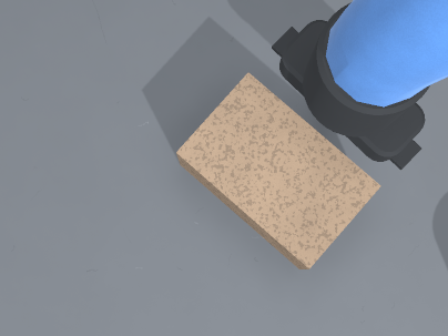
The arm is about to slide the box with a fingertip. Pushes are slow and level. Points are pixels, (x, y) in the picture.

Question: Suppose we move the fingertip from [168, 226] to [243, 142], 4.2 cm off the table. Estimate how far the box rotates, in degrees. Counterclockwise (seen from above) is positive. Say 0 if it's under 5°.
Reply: -28
